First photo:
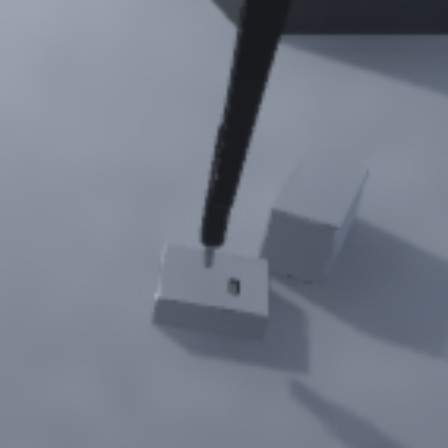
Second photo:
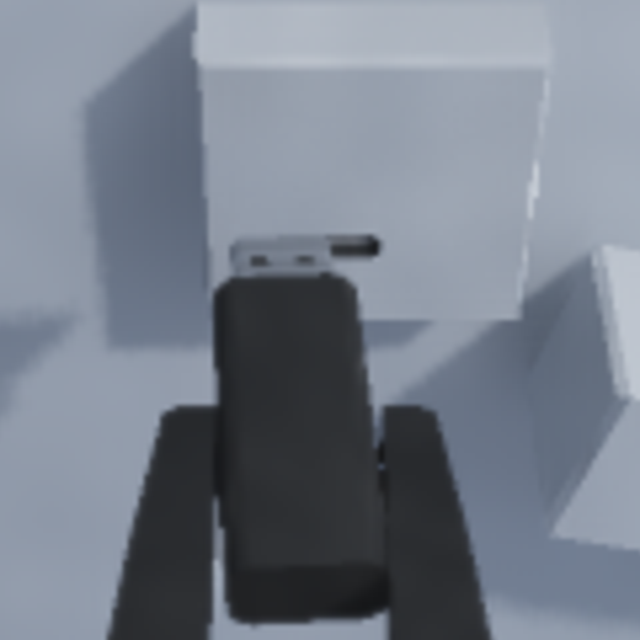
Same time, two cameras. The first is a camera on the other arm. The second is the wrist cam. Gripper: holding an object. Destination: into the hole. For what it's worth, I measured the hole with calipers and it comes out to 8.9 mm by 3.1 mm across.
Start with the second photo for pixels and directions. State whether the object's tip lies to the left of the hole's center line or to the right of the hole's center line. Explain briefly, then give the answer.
Leading end at (280, 245), hole at (332, 246)
Gap along the axis ≈ 9.6 mm
Pushed straight in, it lands at (281, 170)
Its miss has a component of 51.3 px to the left
Scale that way ≈ 11.35 px/mm
Offset = 51.3 / 11.35 = 4.5 mm
Final answer: Left

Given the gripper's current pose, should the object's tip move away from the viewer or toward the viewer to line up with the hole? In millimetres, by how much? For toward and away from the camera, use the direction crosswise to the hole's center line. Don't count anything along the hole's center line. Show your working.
The second photo: leading end at (280, 245), hole at (332, 246)
The first photo: leading end at (207, 260), hole at (234, 287)
Let g be the gap along the axis, d the offset away from the second photo's camera, and s the offset to the right in the second photo
s ≈ -4.5 mm
In the second photo it looks -0.2 mm out along the axis: 0.67 g + 0.74 d + 0.02 s = -0.2
In the first photo it looks -8.3 mm across the axis (right is positive): 0.99 d - 0.11 s = -8.3
Solving: g = 9.6 mm, d = -8.9 mm
Final answer: 8.9 mm away

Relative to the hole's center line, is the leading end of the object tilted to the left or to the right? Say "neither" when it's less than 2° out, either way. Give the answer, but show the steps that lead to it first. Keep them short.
Leading end at (280, 245)
30 mm back along its center line: (302, 526)
If it were straight, that would be at (276, 534)
The difference has a component of 25.7 px to the right
At about 14.38 px/mm, that's 25.7 / 14.38 = 1.8 mm
Its tail end leans asin(1.8 / 30) = 3° that way, so its leading end points to the left
Final answer: Left

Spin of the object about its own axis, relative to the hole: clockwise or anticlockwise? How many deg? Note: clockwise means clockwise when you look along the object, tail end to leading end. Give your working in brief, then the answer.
Across its leading end, its midline runs from (230, 247) to (330, 243)
Matched to the hole, that would run from (230, 247) to (330, 243)
So it's rolled about 0°
Final answer: 0°
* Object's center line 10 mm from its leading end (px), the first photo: (213, 226)
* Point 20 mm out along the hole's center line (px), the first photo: (249, 223)
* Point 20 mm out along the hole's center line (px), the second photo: (336, 411)
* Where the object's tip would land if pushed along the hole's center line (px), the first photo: (201, 290)

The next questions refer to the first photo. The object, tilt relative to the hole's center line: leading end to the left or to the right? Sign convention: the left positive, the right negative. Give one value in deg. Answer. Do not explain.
-2

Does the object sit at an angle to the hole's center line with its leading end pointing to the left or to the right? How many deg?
2° right
